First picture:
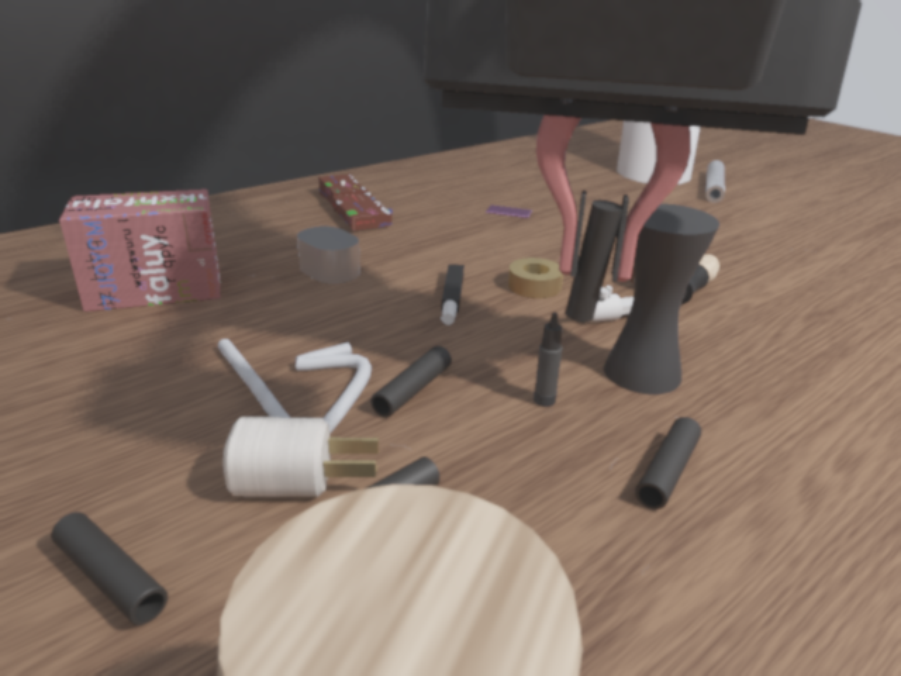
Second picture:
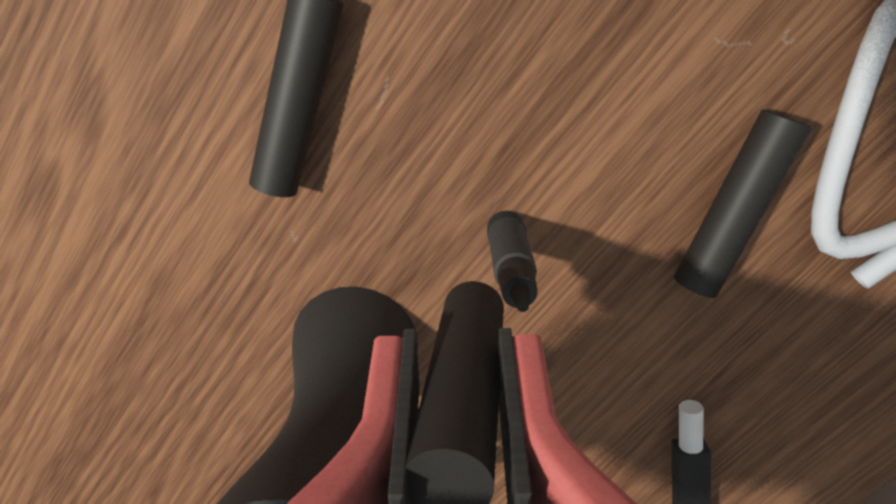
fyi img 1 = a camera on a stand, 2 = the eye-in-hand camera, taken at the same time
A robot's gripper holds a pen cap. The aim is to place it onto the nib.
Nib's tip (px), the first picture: [554, 313]
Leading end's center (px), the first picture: [579, 315]
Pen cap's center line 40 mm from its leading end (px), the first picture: [603, 221]
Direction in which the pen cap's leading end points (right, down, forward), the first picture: [-0.14, 0.85, 0.52]
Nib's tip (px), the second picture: [522, 306]
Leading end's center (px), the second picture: [474, 307]
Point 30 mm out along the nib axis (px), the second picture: [544, 402]
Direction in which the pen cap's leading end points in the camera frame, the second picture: [0.11, -0.40, 0.91]
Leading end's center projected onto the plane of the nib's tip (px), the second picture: [473, 305]
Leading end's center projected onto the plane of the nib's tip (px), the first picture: [578, 317]
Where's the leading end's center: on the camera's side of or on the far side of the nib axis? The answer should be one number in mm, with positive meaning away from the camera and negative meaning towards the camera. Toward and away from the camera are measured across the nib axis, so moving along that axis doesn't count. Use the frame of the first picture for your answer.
-0.5
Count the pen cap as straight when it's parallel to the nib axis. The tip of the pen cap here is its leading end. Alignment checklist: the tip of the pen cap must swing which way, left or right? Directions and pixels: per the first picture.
right
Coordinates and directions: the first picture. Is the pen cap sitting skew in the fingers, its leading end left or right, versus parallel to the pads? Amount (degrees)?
Left, 6 deg
